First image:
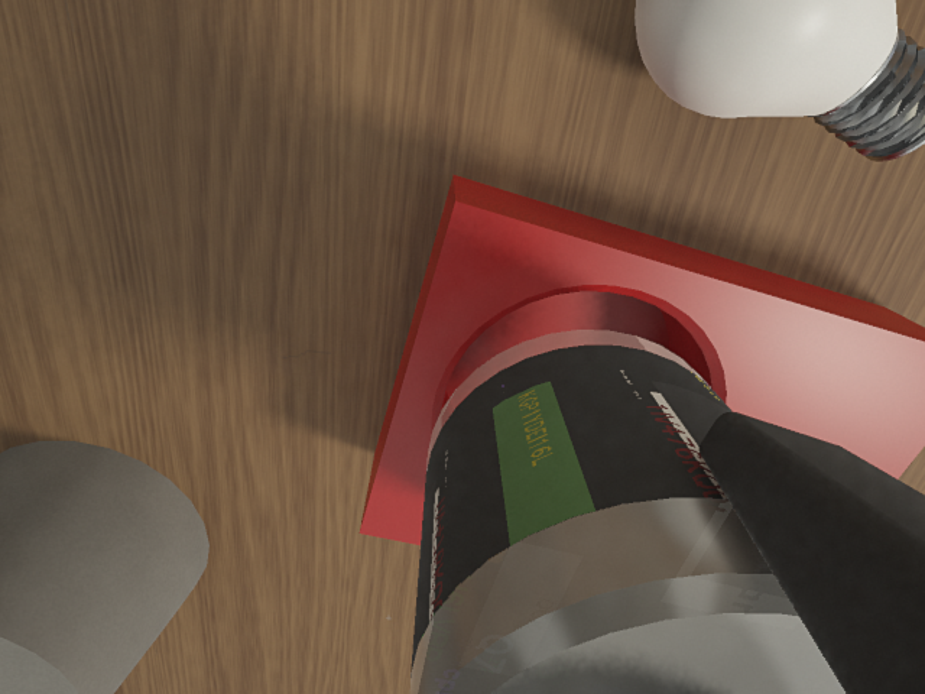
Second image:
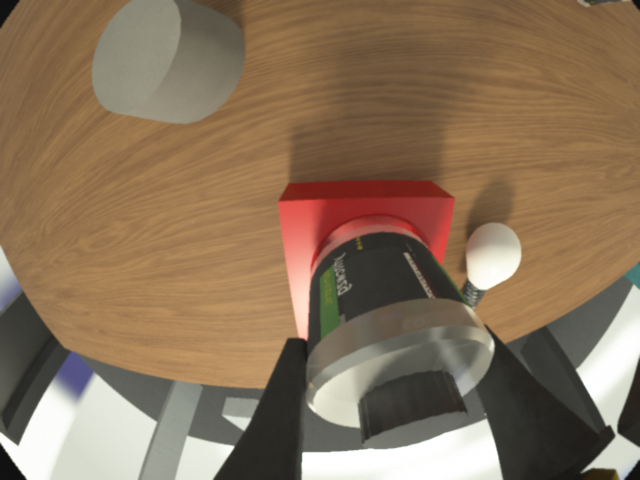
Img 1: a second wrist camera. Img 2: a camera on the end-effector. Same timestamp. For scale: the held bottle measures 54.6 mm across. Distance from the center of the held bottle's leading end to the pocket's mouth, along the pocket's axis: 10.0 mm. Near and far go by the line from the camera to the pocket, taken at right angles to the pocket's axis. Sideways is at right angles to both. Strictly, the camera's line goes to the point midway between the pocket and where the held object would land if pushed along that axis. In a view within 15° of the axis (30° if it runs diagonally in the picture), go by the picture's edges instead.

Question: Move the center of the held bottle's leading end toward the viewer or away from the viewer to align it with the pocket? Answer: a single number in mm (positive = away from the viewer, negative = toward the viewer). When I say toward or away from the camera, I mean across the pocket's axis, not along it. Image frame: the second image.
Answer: 3
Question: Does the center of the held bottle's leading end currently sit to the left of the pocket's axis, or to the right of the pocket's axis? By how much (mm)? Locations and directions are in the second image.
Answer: 1 mm left
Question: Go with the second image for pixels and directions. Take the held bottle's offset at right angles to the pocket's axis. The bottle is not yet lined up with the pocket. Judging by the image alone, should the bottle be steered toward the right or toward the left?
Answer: Toward the right
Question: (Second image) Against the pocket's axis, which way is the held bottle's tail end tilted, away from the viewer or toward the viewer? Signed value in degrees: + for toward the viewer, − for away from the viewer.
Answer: 0.8
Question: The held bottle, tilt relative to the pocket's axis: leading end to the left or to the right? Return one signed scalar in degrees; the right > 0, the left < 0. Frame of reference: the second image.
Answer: -2.2
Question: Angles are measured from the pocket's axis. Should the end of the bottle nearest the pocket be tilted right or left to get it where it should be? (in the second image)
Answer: right
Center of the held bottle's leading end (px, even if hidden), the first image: (572, 459)
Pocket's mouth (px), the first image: (578, 424)
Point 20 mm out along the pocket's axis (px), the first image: (604, 490)
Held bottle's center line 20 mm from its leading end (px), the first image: (598, 536)
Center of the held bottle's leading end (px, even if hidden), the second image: (372, 280)
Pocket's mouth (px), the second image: (373, 271)
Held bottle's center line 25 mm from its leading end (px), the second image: (385, 321)
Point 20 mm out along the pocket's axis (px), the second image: (381, 300)
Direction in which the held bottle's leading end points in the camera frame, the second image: [-0.03, -0.44, 0.90]
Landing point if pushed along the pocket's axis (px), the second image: (369, 267)
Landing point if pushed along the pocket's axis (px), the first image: (562, 429)
